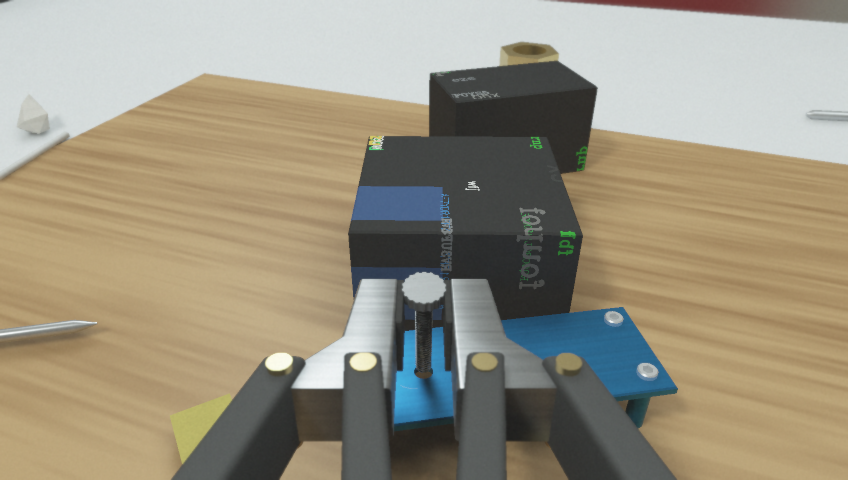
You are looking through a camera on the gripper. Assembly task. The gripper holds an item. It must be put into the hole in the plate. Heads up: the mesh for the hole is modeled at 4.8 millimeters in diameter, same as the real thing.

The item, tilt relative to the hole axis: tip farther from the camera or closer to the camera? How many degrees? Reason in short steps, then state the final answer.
If it were straight, the item would be seen about 44° from end-on
It's seen about 37° from end-on
Its upper end leans 44 - 37 = 7° closer to the camera, so its tip points farther from the camera
Answer: 7 degrees farther
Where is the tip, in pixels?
[423, 366]
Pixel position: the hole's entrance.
[423, 371]
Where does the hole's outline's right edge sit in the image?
[433, 371]
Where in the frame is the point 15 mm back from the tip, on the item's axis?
[423, 326]
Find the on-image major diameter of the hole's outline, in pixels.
19
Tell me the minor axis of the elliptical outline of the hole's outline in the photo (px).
14
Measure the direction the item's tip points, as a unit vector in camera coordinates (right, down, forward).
[0.00, 0.75, 0.66]
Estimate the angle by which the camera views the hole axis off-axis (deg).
44
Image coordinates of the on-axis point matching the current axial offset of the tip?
[423, 366]
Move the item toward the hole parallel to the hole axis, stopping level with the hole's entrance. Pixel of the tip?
[423, 371]
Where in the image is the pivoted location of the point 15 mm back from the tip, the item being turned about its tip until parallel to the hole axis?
[423, 320]
